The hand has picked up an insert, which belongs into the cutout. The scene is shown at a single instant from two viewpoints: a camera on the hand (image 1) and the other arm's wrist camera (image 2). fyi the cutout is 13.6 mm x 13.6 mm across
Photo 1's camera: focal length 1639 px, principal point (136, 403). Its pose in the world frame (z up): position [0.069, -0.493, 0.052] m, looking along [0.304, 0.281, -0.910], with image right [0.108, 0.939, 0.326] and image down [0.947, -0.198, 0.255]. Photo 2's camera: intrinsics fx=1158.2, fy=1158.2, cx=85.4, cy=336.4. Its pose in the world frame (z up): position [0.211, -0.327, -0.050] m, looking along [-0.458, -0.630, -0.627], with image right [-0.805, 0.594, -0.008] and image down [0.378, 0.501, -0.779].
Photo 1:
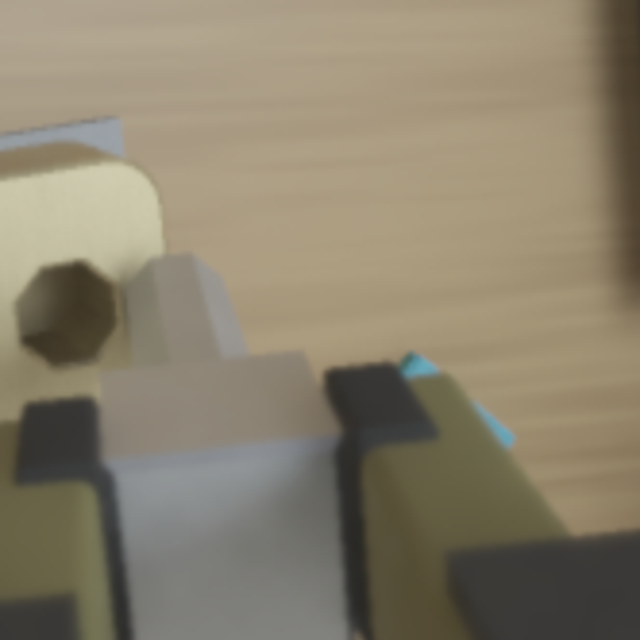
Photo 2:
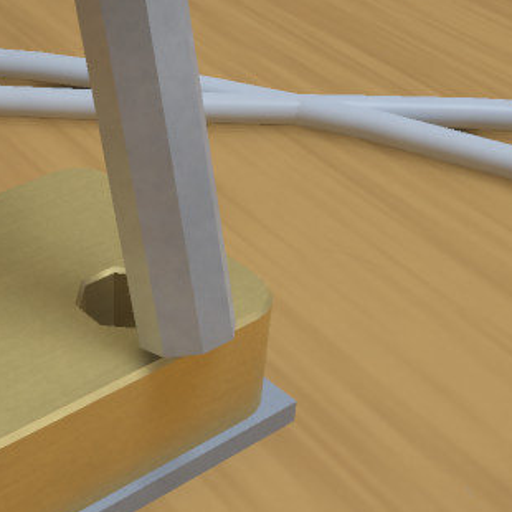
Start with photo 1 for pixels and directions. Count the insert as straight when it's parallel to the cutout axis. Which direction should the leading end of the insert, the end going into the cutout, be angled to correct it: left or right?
left
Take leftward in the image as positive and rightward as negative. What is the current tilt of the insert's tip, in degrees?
-17.2°
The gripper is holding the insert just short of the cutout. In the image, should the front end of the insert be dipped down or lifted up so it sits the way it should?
down
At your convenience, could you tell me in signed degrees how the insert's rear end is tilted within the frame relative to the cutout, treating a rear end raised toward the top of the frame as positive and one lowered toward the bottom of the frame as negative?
-2.1°
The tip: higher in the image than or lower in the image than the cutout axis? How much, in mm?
Higher, 1.3 mm
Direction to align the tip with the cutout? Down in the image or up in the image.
Down
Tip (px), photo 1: (175, 301)
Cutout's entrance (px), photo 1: (69, 315)
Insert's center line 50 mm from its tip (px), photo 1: (201, 416)
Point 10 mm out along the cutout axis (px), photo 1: (91, 331)
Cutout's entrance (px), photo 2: (126, 296)
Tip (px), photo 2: (188, 334)
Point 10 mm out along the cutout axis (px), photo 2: (127, 241)
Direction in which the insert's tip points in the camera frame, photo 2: [0.19, 0.89, 0.41]
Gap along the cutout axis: 2.1 mm
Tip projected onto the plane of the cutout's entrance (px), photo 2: (187, 346)
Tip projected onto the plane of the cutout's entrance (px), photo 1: (170, 298)
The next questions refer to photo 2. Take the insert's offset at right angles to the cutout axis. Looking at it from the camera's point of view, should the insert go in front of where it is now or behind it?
behind
